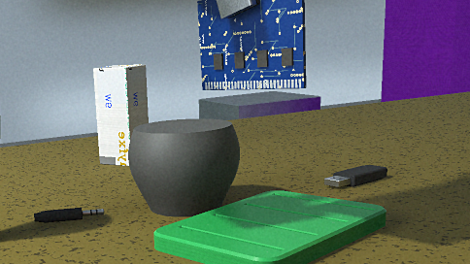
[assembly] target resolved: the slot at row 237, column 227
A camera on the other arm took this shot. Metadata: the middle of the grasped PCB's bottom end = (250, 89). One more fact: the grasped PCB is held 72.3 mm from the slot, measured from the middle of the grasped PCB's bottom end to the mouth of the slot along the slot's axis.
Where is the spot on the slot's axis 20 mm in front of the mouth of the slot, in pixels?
(226, 198)
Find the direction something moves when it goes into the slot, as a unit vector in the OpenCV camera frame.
[0.07, 0.96, 0.27]
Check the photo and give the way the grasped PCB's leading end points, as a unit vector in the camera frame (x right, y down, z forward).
[0.10, 0.96, 0.24]
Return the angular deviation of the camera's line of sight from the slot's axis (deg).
72°
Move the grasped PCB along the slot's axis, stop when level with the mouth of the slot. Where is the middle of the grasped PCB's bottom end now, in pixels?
(251, 236)
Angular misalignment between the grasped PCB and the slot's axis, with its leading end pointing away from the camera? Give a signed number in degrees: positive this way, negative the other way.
-1
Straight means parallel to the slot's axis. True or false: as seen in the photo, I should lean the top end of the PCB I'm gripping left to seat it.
False
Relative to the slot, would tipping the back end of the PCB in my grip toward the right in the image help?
Yes
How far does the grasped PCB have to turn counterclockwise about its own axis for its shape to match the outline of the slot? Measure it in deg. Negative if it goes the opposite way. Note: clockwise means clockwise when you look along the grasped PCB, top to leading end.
6
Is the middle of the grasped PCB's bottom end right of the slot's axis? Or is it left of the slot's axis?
right
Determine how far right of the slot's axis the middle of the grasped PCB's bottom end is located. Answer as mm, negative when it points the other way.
12
